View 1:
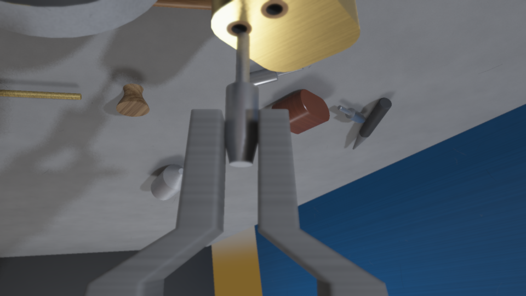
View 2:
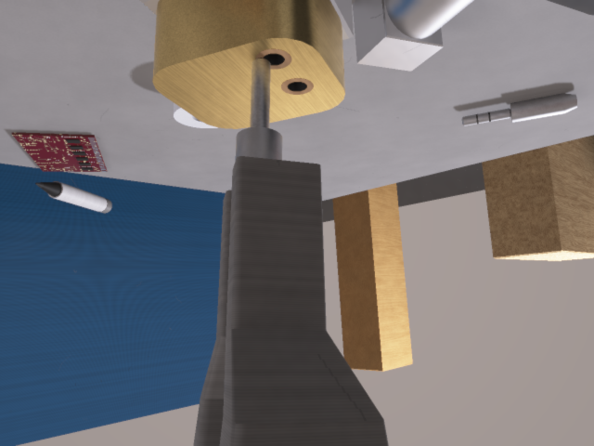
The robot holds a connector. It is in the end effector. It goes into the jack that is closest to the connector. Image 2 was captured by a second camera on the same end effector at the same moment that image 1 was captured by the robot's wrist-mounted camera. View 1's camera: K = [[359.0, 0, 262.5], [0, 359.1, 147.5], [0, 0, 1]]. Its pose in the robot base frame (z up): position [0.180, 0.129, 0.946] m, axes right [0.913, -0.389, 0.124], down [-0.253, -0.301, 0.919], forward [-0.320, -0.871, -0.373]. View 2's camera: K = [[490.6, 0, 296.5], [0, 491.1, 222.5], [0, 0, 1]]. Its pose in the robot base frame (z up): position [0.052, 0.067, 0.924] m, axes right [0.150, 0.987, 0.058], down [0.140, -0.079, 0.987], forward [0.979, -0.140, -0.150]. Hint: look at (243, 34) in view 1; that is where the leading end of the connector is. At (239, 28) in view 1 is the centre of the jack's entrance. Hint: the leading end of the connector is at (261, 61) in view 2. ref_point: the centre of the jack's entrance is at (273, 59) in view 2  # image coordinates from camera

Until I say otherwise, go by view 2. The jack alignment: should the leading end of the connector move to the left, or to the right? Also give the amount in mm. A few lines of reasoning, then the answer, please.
Tip at (261, 61), jack at (273, 59)
Gap along the axis ≈ 0.2 mm
Pushed straight in, it lands at (261, 60)
Its miss has a component of 12.4 px to the left
Scale that way ≈ 4.68 px/mm
Offset = 12.4 / 4.68 = 2.6 mm
Answer: Right, 2.6 mm

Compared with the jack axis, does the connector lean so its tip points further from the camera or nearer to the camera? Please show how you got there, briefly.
Tip at (261, 61)
20 mm back along its center line: (259, 146)
If it were straight, that would be at (261, 149)
The difference has a component of 2.1 px nearer to the camera
At about 1.89 px/mm, that's 2.1 / 1.89 = 1.1 mm
Its back end leans asin(1.1 / 20) = 3° that way, so its tip points further from the camera
Answer: Further

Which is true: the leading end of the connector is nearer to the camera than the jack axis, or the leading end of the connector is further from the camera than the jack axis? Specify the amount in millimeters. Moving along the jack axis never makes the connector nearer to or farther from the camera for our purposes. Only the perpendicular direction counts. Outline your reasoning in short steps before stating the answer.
View 2: tip at (261, 61), jack at (273, 59)
View 1: tip at (243, 34), jack at (239, 28)
Let g be the gap along the axis, d the offset away from view 2's camera, and s the offset to the right in view 2
s ≈ -2.7 mm
In view 2 it looks 0.5 mm out along the axis: 0.85 g + 0.53 d + 0.01 s = 0.5
In view 1 it looks 1.2 mm across the axis (right is positive): 0.97 d - 0.23 s = 1.2
Solving: g = 0.2 mm, d = 0.6 mm
Answer: Further, 0.6 mm

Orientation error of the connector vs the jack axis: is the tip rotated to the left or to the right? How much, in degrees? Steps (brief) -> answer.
Tip at (261, 61)
20 mm back along its center line: (259, 146)
If it were straight, that would be at (261, 149)
The difference has a component of 2.3 px to the left
At about 4.92 px/mm, that's 2.3 / 4.92 = 0.5 mm
Its back end leans asin(0.5 / 20) = 1° that way, so its tip points to the right
Answer: Right, 1°
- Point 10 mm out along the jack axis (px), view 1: (240, 58)
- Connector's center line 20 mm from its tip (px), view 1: (242, 95)
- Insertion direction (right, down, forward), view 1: [-0.05, -0.95, 0.32]
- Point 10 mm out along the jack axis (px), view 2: (274, 102)
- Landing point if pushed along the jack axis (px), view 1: (243, 34)
